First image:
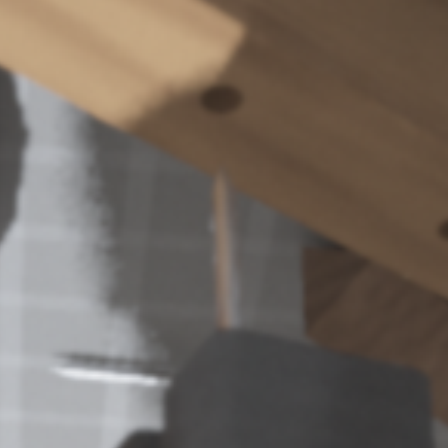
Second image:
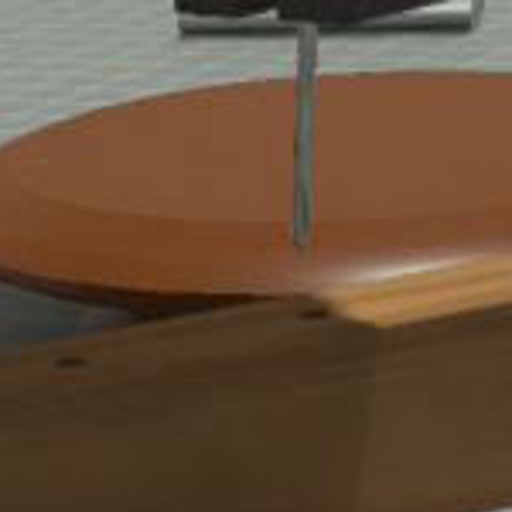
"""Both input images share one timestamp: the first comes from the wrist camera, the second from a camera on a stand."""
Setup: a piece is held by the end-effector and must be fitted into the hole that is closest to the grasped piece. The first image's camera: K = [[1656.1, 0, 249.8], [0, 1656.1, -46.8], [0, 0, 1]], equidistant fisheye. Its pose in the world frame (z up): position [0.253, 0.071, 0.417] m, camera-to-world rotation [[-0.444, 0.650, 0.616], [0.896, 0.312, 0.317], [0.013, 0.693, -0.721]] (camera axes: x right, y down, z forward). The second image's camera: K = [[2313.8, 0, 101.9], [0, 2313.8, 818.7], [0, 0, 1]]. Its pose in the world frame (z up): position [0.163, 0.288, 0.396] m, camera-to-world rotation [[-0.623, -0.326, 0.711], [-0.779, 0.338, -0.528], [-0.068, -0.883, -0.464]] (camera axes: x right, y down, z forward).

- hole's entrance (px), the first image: [221, 99]
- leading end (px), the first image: [221, 166]
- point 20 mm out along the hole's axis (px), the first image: [222, 296]
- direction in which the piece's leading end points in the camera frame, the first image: [-0.05, -0.63, 0.78]
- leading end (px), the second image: [299, 259]
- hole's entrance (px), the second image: [313, 315]
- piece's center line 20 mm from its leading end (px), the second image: [306, 71]
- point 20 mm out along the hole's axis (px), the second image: [308, 129]
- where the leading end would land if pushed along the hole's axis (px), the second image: [300, 314]
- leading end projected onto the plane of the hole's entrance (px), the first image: [221, 110]
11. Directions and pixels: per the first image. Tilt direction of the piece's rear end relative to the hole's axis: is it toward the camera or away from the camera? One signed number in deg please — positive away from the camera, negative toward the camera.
-5
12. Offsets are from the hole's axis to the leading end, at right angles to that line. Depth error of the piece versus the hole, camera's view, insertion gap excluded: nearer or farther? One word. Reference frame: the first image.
farther
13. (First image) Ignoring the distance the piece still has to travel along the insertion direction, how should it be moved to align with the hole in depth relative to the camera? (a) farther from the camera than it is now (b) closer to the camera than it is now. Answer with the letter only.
b
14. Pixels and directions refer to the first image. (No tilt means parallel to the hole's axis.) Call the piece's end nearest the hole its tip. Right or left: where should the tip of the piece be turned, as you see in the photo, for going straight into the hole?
right
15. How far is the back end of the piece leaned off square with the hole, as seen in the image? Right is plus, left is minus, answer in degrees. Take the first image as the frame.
2°
